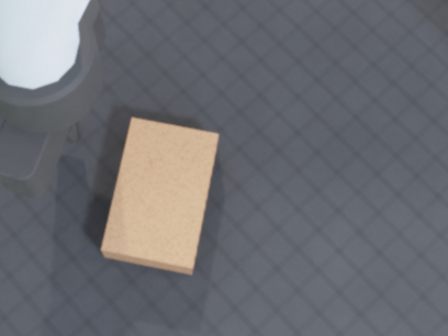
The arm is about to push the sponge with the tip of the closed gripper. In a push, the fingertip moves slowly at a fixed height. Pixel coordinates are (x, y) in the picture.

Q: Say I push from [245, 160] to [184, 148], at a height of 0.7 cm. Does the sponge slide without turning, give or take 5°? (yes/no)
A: no

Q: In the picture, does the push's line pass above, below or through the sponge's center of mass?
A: Above it

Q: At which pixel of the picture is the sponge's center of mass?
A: [161, 195]

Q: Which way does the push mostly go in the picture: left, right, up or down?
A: left
